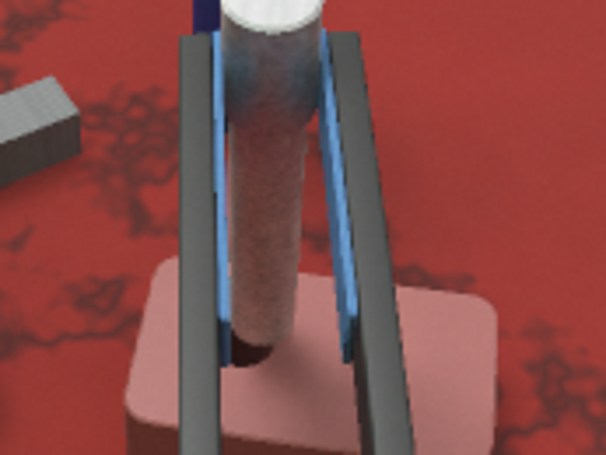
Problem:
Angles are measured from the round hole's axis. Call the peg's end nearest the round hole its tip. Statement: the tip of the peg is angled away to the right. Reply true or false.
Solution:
true

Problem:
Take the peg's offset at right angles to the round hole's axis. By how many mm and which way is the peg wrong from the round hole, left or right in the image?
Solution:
3 mm right

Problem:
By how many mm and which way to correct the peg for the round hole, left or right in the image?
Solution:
3 mm left

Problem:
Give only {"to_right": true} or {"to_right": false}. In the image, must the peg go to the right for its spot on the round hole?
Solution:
{"to_right": false}
